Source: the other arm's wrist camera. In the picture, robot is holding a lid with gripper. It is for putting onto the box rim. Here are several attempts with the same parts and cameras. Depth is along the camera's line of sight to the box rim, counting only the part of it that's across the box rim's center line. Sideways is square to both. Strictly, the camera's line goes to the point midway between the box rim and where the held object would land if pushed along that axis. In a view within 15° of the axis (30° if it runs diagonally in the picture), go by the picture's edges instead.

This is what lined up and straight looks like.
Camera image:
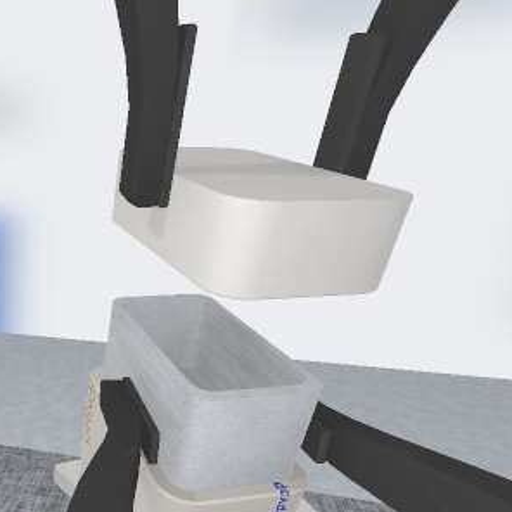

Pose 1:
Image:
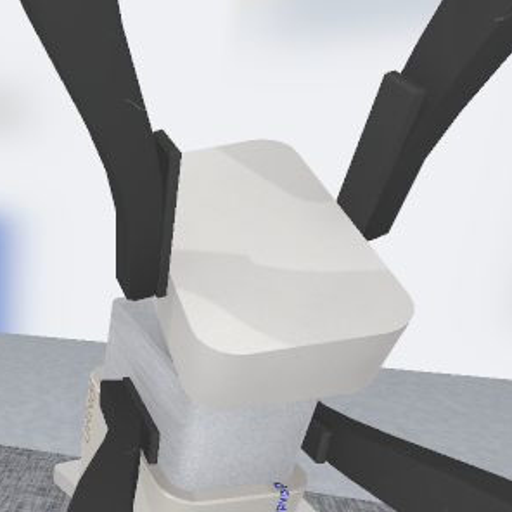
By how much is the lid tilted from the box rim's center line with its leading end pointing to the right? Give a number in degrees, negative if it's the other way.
0
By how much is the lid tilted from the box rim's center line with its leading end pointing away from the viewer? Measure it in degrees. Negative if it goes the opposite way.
24
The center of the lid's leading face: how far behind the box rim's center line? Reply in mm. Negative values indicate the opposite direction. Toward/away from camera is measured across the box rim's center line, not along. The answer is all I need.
-6.9
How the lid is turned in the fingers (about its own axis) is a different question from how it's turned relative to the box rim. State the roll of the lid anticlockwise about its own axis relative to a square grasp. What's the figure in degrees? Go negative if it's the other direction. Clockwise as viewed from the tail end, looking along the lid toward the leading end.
-7
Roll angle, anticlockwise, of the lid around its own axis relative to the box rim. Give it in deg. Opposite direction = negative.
-7
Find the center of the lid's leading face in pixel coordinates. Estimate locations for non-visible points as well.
(234, 291)
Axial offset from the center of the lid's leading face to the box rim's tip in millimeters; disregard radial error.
15.7 mm

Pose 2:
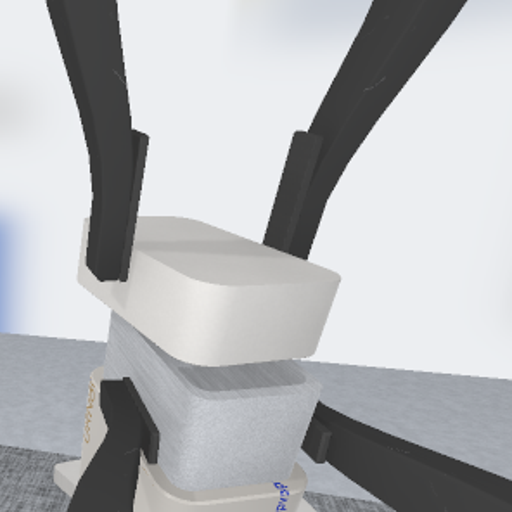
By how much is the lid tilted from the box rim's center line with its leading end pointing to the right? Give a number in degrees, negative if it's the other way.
-1
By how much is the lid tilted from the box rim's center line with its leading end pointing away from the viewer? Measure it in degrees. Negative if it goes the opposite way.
-3
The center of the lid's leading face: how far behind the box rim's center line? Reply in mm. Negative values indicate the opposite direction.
3.8
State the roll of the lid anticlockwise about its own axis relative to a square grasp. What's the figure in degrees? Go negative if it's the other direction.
7
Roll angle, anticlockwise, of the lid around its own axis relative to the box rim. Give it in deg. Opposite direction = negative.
7
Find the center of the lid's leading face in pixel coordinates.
(180, 310)
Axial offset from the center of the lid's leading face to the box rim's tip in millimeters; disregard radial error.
4.7 mm

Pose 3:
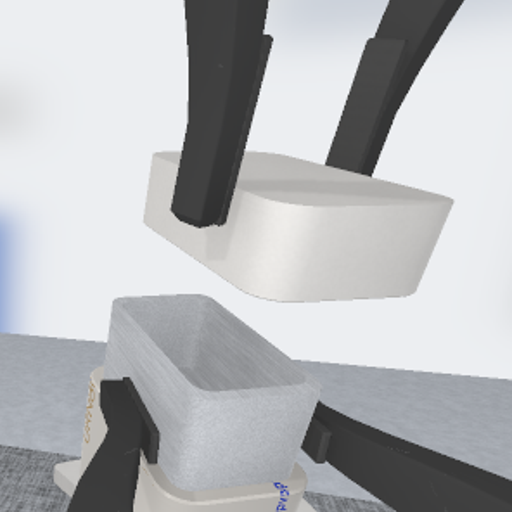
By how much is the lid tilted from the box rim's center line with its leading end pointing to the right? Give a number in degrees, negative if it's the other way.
0
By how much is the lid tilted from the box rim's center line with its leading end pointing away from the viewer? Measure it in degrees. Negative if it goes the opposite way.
0
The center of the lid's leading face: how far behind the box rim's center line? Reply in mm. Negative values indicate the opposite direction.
4.9
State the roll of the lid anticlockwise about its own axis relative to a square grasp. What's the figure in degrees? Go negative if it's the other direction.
-22
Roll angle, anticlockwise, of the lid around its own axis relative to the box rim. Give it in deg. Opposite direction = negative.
0
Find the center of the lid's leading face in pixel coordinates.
(256, 249)
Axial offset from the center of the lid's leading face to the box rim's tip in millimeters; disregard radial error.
22.3 mm

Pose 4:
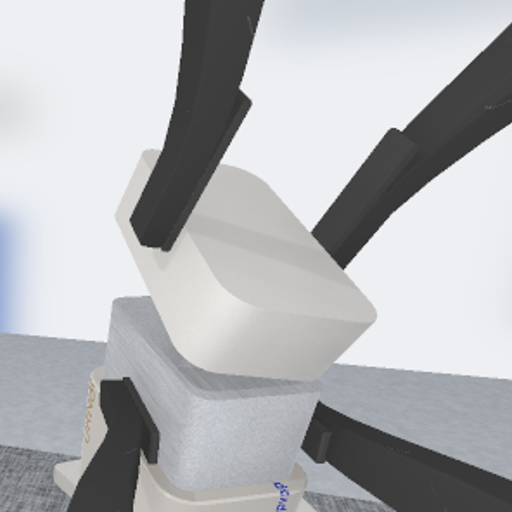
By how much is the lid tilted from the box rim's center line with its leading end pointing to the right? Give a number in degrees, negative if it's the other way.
-19
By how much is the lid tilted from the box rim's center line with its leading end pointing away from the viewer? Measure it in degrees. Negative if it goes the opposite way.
10
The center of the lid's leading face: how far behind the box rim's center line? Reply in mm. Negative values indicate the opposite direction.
2.1
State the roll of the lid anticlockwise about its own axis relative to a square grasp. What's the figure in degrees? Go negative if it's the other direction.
0
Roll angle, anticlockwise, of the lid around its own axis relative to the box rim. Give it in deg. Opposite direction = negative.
-1
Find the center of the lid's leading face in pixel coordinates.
(206, 284)
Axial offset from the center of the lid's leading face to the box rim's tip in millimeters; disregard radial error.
13.0 mm
